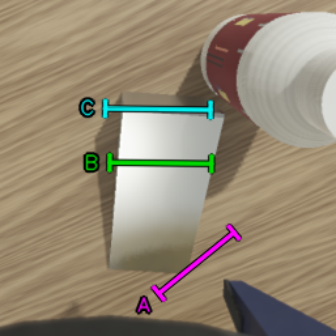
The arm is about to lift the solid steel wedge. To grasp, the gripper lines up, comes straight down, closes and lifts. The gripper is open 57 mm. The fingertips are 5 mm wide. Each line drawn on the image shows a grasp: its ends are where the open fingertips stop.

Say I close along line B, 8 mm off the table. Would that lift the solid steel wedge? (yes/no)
yes
